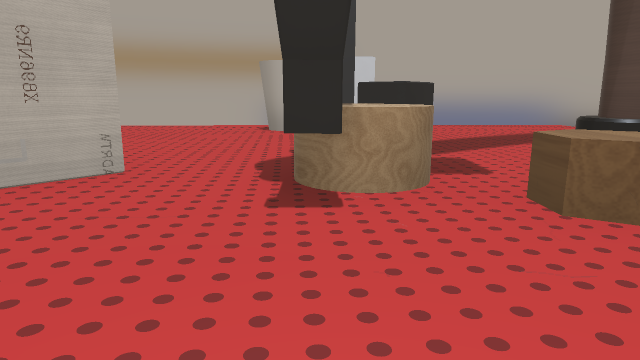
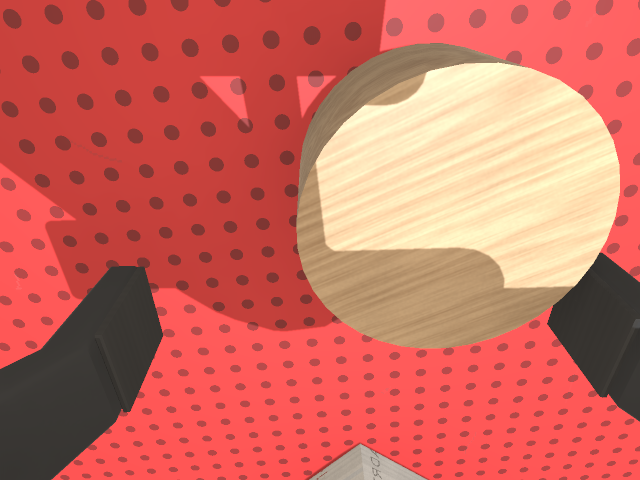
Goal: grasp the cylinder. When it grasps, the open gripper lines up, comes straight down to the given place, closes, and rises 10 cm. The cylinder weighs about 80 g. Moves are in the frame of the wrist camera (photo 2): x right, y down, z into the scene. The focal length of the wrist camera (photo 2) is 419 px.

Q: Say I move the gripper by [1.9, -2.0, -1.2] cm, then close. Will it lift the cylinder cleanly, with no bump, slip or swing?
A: Yes
